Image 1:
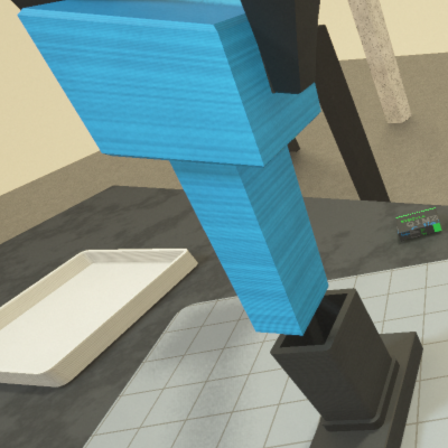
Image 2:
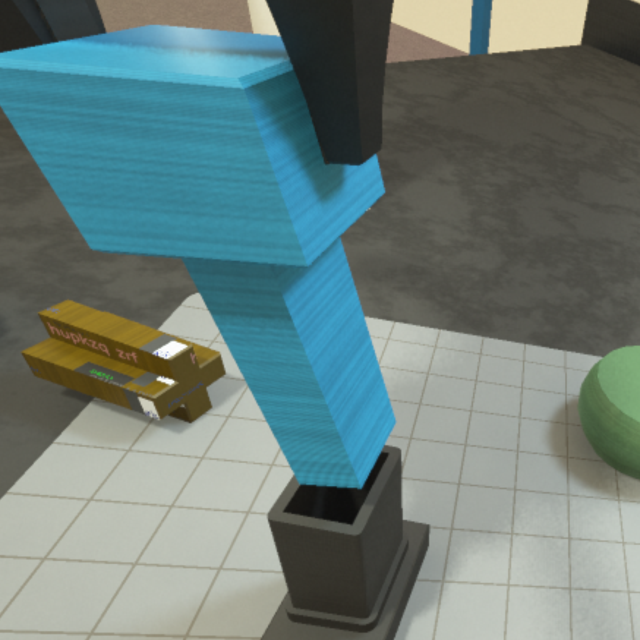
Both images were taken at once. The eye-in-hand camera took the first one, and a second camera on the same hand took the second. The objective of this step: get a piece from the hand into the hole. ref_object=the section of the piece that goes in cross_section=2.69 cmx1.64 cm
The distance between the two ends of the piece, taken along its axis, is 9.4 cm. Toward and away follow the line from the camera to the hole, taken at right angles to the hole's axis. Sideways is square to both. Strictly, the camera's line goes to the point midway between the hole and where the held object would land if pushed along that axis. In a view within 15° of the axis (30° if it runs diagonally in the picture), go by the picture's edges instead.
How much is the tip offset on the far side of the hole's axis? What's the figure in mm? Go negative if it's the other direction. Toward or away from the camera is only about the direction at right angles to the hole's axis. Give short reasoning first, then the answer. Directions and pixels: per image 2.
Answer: Image 2: tip at [350, 451], hole at [340, 480]
Image 1: tip at [294, 307], hole at [315, 318]
Let g be the gap along the axis, d the offset away from image 2's camera, and s the offset to the right in image 2
s ≈ 3.6 mm
In image 2 it looks 7.9 mm out along the axis: 0.66 g + 0.75 d - 0.01 s = 7.9
In image 1 it looks 7.4 mm out along the axis: 0.81 g - 0.57 d + 0.14 s = 7.4
Solving: g = 9.9 mm, d = 1.9 mm
Final answer: 1.9
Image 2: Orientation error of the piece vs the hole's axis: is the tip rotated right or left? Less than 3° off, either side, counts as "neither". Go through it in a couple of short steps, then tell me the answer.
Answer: Tip at [350, 451]
50 mm back along its center line: [286, 289]
If it were straight, that would be at [334, 296]
The difference has a component of 48.2 px left
At about 5.19 px/mm, that's 48.2 / 5.19 = 9.3 mm
Its tail end leans asin(9.3 / 50) = 11° that way, so its tip points right
Final answer: Right
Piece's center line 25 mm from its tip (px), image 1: [273, 253]
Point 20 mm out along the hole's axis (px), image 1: [291, 280]
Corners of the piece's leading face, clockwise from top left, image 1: [287, 282], [329, 286], [302, 335], [255, 332]
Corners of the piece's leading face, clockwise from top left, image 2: [341, 418], [396, 422], [361, 488], [299, 483]
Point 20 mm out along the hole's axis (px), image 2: [333, 431]
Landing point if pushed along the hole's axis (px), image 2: [353, 473]
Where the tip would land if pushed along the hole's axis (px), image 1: [306, 325]
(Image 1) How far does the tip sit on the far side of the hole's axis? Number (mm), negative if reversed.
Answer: -1.0
